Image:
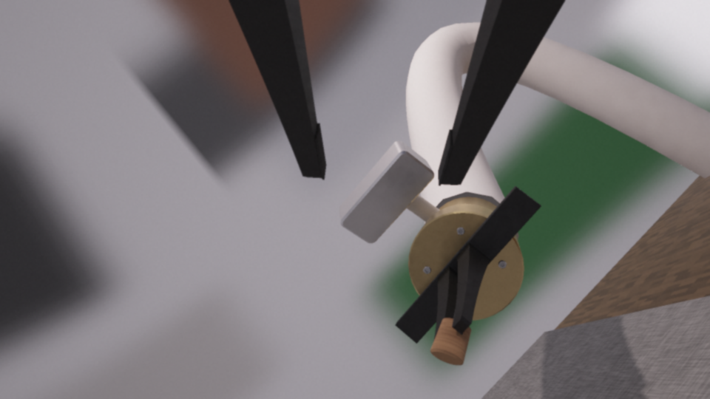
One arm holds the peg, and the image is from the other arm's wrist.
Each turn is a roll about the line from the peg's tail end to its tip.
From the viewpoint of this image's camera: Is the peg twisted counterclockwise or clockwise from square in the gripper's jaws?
Counterclockwise

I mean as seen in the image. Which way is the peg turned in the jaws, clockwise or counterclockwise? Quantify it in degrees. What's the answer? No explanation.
Counterclockwise, 23 degrees

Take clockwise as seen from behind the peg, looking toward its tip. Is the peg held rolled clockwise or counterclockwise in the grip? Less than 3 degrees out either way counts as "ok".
Clockwise

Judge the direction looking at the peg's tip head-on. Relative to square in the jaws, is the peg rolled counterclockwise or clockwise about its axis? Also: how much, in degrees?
Counterclockwise, 23 degrees

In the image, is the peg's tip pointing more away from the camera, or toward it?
Toward
